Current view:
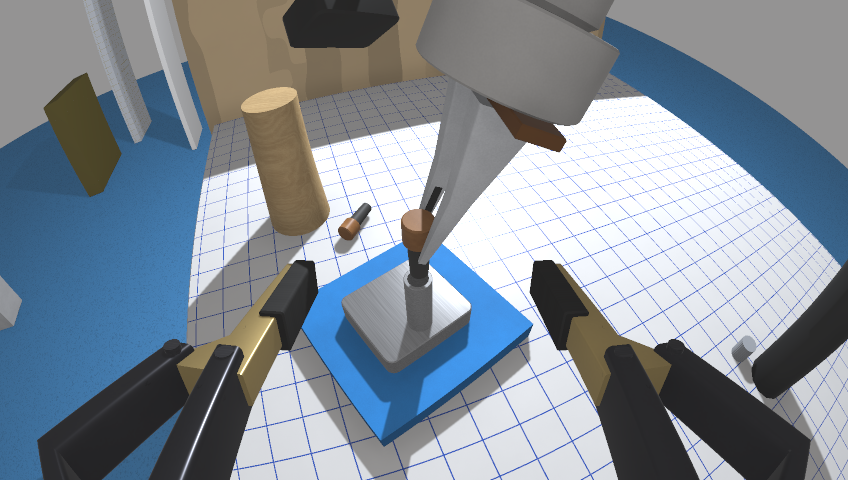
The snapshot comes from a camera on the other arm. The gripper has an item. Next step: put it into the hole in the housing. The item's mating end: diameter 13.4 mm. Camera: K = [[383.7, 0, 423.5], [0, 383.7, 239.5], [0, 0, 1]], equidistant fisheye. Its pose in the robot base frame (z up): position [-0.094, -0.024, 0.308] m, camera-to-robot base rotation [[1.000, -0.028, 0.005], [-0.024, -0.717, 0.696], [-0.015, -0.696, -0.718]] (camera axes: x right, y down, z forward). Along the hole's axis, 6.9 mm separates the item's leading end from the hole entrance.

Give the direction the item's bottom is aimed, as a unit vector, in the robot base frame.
[-0.01, 0.05, -1.00]
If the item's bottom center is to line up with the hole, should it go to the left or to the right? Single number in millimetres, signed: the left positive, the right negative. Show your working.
Bottom at [419, 271], hole at [418, 278]
Gap along the axis ≈ 6.9 mm
Pushed straight in, it lands at [419, 278]
Its miss has a component of 1.5 px to the right
Scale that way ≈ 1.56 px/mm
Offset = 1.5 / 1.56 = 1.0 mm
So: +1.0
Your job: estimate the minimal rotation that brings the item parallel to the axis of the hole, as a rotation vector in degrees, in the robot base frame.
[-3, -1, 0]
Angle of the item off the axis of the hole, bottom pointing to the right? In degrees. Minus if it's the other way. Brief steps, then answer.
Bottom at [419, 271]
30 mm back along its center line: [418, 239]
If it were straight, that would be at [417, 237]
The difference has a component of 0.5 px to the right
At about 1.76 px/mm, that's 0.5 / 1.76 = 0.3 mm
Its back end leans asin(0.3 / 30) = 1° that way, so its bottom points to the left
So: -1
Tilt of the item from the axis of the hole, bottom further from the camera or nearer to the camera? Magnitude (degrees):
3 deg further
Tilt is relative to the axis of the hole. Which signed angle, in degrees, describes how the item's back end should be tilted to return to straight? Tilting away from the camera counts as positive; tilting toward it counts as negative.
+3°
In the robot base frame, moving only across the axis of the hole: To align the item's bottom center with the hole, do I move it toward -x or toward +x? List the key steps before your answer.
Move to the right ≈ -1.0 mm, along [1.00, 0.02, 0.00]
Move further from the camera ≈ -0.1 mm, along [-0.02, 1.00, 0.00]
x: -1.0 × 1.0 + -0.1 × -0.02 = -1.0 mm
So: -x
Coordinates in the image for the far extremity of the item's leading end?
[418, 264]
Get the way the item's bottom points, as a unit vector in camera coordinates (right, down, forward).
[0.00, 0.66, 0.75]
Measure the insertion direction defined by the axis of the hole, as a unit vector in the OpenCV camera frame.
[0.02, 0.70, 0.72]
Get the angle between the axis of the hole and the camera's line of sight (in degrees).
38
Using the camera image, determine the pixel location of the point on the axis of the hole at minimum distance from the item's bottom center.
[417, 271]
